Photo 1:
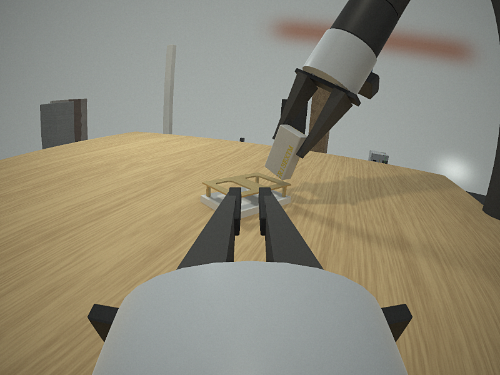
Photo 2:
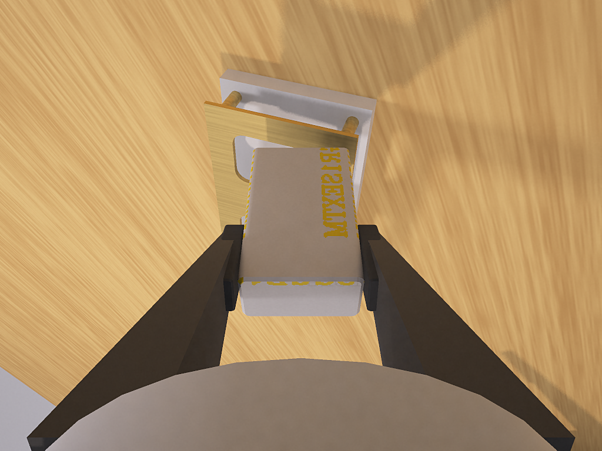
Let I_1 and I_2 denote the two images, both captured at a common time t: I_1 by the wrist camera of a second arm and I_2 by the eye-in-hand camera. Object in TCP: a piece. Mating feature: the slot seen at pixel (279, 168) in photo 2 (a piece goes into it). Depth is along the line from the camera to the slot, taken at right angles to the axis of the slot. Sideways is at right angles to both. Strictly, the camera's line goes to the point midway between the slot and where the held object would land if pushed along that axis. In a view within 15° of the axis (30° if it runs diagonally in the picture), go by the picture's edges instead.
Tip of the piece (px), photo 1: (277, 172)
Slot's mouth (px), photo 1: (261, 180)
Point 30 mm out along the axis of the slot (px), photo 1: (263, 156)
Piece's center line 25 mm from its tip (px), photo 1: (284, 155)
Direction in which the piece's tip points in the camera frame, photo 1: [-0.30, 0.81, 0.50]
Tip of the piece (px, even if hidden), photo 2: (301, 166)
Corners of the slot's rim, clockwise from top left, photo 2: (231, 132), (329, 156), (324, 202), (235, 179)
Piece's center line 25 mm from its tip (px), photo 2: (301, 215)
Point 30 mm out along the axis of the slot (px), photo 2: (250, 219)
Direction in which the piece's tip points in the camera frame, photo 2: [0.00, -0.72, 0.70]
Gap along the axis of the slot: 12 mm
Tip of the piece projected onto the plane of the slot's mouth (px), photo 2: (310, 147)
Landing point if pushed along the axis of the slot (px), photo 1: (276, 181)

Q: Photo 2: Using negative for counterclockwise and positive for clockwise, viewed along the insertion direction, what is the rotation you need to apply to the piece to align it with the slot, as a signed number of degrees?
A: +2°

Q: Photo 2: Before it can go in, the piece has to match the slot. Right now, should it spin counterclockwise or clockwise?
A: clockwise

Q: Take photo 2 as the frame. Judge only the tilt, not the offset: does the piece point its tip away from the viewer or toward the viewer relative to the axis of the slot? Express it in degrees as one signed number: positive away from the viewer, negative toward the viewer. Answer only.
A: 8

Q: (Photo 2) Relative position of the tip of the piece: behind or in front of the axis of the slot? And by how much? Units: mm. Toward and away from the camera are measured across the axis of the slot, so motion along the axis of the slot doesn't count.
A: 18 mm in front

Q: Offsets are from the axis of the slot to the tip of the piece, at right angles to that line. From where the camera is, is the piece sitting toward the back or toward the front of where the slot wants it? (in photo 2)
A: front

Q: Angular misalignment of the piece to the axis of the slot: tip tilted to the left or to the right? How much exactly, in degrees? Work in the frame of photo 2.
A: 17° left

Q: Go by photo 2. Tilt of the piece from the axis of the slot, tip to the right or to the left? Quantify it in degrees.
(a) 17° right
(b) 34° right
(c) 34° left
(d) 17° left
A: d
